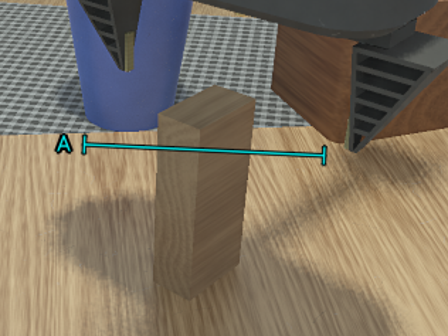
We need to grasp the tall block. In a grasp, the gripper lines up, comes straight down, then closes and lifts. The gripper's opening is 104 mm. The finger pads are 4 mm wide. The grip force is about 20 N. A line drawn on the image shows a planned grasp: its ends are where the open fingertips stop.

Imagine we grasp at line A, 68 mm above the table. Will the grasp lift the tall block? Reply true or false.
true
